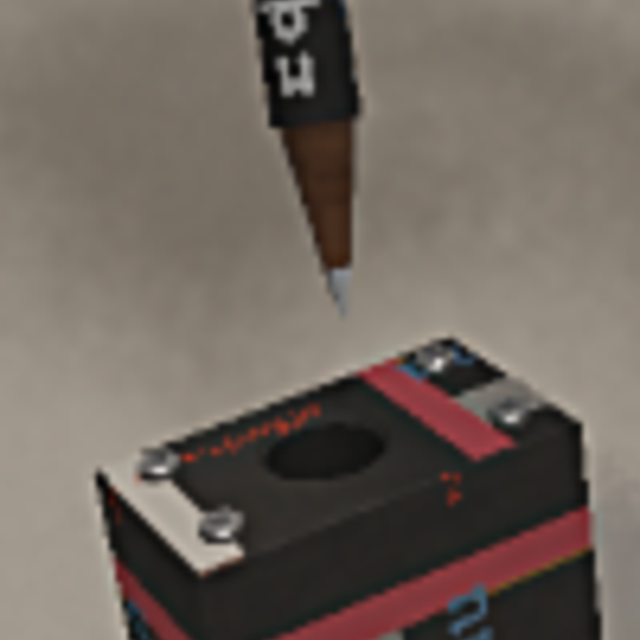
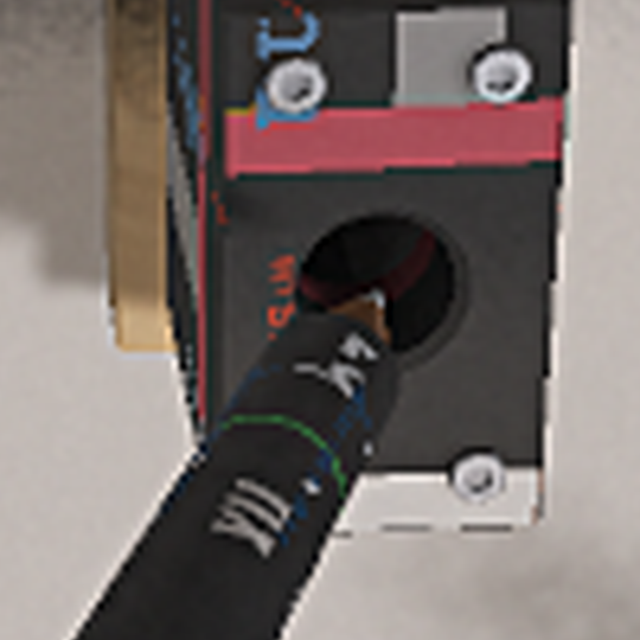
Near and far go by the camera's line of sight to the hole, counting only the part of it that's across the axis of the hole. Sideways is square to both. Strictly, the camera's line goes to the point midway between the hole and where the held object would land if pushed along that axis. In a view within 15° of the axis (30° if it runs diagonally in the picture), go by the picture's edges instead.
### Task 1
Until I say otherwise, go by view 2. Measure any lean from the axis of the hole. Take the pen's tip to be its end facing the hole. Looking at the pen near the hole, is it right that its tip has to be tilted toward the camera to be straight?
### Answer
Yes
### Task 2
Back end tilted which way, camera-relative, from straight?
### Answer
Toward the camera.
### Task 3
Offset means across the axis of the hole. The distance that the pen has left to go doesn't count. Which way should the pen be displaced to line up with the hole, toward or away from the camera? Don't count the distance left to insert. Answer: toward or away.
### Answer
away
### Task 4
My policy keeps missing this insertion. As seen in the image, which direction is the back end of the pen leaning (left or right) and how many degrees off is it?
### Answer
Left, 13.6 degrees
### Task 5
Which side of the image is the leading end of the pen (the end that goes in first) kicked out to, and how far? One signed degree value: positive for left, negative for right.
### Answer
-13.6°
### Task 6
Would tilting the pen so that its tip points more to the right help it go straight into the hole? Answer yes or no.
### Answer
no
